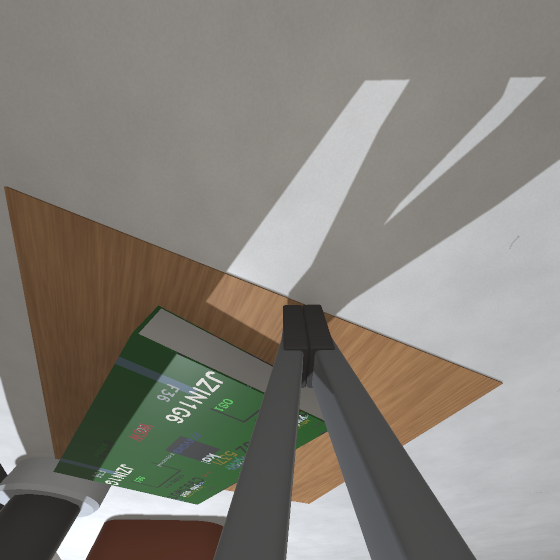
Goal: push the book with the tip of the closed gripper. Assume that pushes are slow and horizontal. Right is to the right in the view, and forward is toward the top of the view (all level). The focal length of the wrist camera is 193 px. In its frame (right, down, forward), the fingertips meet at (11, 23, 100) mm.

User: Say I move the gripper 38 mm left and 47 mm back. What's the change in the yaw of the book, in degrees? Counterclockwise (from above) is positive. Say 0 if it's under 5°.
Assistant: 0

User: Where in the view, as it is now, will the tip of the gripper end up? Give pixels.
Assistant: (238, 380)
